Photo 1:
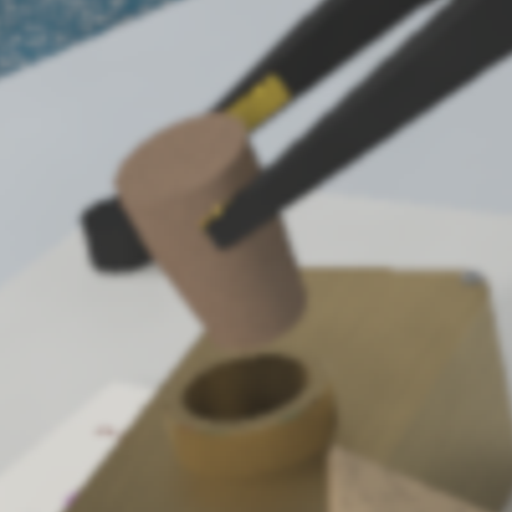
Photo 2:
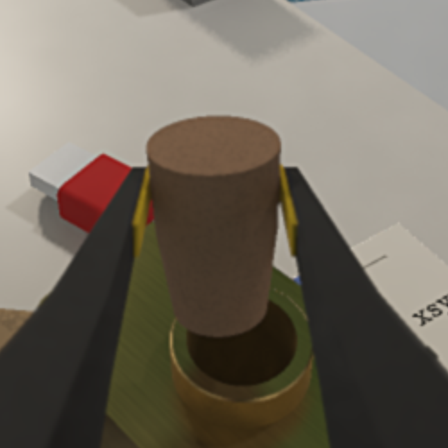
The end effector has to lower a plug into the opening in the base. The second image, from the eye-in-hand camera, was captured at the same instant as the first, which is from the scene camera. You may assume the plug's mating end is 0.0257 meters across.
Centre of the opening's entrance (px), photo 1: [246, 387]
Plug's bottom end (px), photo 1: [259, 316]
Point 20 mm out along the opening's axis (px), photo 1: [226, 297]
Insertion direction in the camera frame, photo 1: [0.19, 0.93, 0.31]
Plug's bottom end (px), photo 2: [220, 305]
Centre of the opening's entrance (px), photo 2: [241, 337]
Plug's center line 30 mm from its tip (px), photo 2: [215, 183]
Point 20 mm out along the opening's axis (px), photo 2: [242, 278]
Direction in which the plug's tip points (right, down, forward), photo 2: [0.04, 0.94, 0.34]
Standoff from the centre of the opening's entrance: 16.2 mm
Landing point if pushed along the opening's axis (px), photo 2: [220, 352]
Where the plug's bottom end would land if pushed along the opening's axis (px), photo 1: [275, 389]
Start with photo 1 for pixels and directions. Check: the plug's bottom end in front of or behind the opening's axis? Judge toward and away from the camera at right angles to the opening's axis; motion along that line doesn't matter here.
In front
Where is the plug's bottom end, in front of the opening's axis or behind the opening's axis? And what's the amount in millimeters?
In front, 3.6 mm
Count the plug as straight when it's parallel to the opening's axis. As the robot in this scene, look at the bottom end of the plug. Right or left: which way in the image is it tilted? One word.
right
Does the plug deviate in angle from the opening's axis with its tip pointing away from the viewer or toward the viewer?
Away
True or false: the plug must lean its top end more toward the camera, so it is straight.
False
